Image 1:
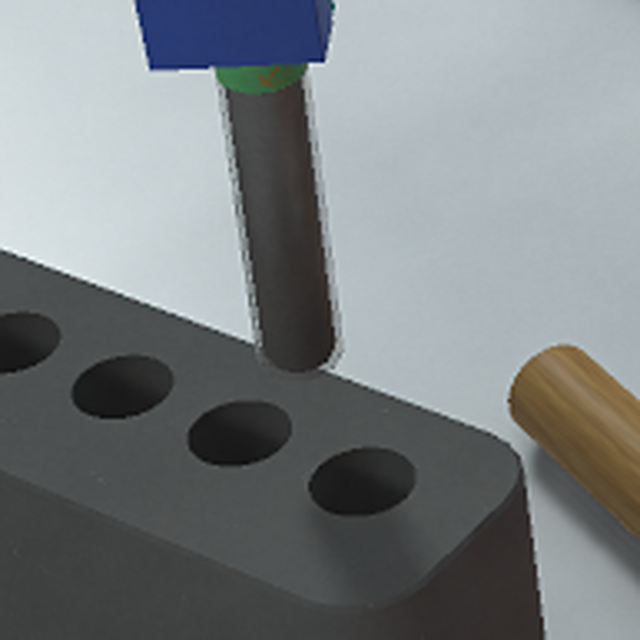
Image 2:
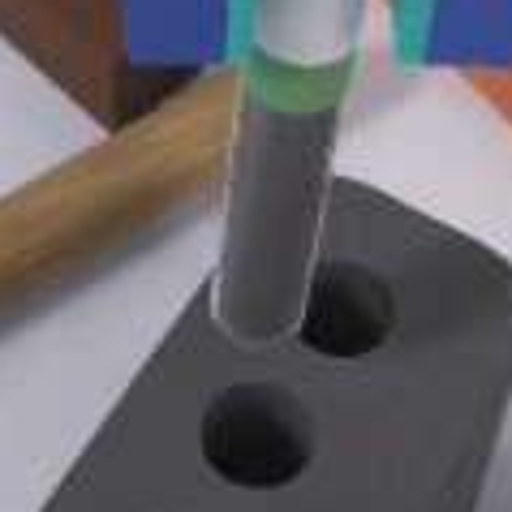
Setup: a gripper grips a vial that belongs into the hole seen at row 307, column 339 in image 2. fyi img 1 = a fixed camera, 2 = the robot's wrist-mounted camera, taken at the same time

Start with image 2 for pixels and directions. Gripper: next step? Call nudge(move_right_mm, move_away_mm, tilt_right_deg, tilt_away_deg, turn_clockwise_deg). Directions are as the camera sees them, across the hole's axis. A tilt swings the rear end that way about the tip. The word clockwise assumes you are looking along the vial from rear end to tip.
nudge(8.7, 8.2, -2, -2, 0)
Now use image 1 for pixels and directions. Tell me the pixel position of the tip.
(300, 356)
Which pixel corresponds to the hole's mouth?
(362, 481)
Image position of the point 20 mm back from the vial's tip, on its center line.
(281, 216)
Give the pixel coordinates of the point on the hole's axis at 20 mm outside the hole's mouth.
(339, 340)
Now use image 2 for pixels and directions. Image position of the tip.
(256, 312)
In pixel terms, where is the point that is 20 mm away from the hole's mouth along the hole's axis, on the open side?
(356, 208)
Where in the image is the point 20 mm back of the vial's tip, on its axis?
(274, 201)
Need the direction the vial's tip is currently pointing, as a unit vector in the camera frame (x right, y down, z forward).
[-0.04, 0.67, 0.74]
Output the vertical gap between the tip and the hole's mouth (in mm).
10 mm
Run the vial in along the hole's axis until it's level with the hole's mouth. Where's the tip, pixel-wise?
(252, 361)
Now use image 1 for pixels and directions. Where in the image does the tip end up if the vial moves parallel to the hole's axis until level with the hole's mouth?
(313, 428)
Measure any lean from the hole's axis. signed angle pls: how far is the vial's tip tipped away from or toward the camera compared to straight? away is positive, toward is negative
+3°
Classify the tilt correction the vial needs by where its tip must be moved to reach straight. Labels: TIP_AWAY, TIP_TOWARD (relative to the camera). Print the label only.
TIP_TOWARD
